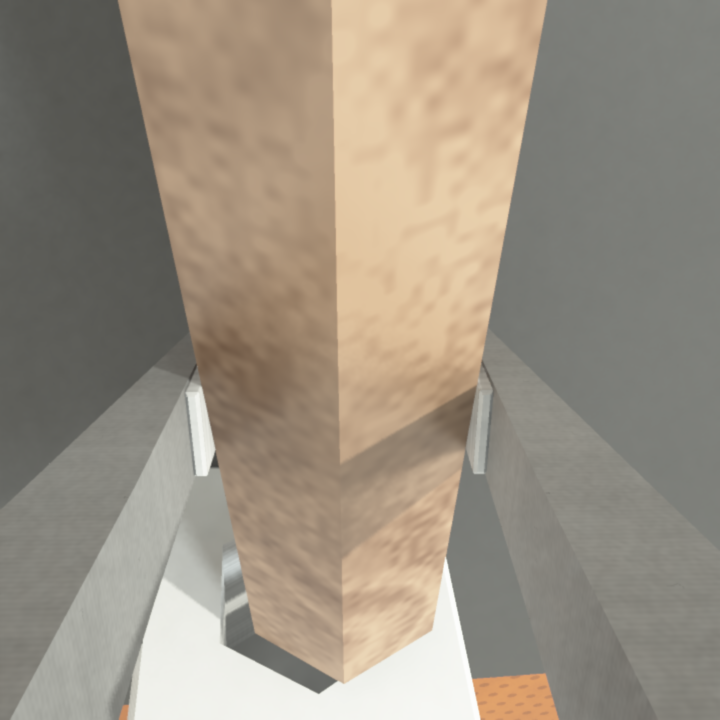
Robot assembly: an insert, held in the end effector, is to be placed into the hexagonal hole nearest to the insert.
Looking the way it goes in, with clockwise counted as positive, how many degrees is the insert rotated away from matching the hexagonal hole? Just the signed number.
+5.1
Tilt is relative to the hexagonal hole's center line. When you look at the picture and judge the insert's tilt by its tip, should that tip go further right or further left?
The tip should go further left.
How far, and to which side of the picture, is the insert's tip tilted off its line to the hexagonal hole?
6.0° to the right
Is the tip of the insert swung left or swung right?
It's swung right.
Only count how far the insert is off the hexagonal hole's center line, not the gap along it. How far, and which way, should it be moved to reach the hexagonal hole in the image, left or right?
7 mm left
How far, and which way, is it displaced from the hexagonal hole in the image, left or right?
7 mm right
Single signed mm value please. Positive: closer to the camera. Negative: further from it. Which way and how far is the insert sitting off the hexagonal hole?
3
